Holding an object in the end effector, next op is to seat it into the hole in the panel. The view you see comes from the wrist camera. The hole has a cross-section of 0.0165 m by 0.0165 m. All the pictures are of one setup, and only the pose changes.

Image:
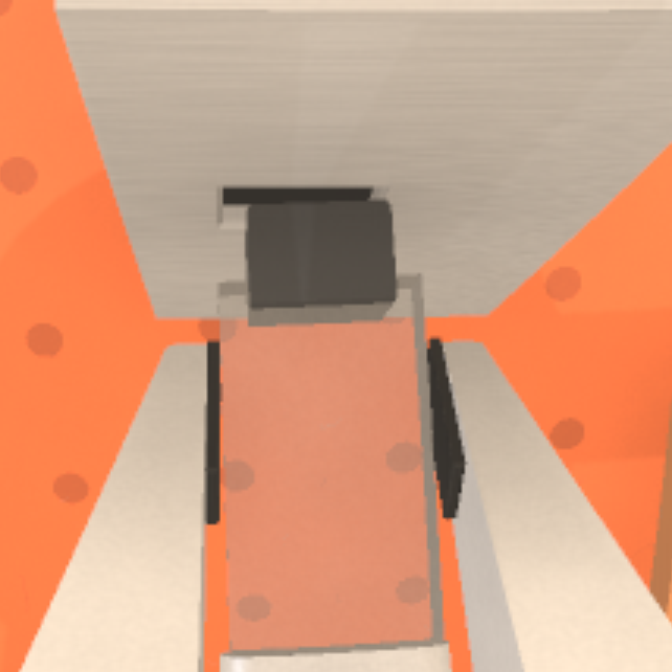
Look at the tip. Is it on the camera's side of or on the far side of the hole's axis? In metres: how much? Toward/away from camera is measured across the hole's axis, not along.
Far side, 0.0028 m

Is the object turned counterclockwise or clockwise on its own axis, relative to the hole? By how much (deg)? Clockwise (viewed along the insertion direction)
0°

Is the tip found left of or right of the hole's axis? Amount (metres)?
Right, 0.0016 m

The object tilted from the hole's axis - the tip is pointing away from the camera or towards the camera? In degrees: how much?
0°
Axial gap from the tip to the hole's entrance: 0.0004 m

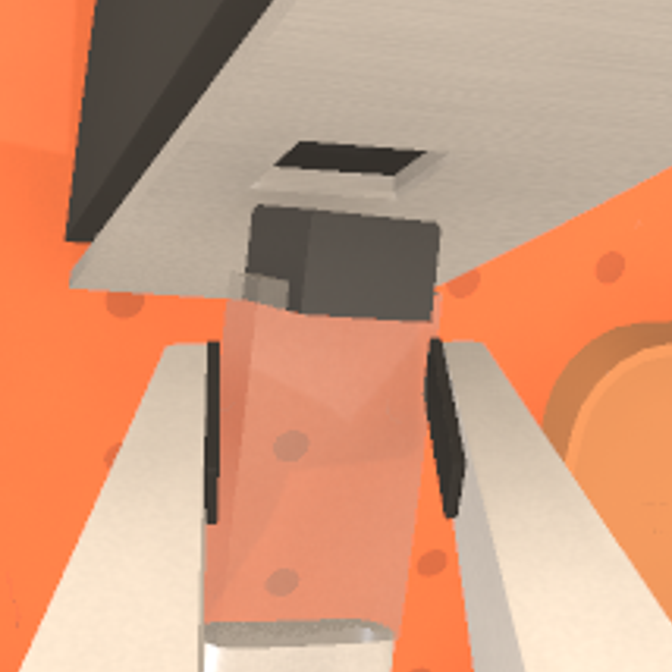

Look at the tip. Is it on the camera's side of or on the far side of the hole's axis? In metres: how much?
Far side, 0.0021 m

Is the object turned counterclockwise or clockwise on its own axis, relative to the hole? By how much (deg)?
Clockwise, 7°

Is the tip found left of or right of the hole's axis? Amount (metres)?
Left, 0.0009 m

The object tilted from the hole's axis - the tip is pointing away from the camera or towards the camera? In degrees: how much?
Towards, 14°
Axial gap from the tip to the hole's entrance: 0.0040 m
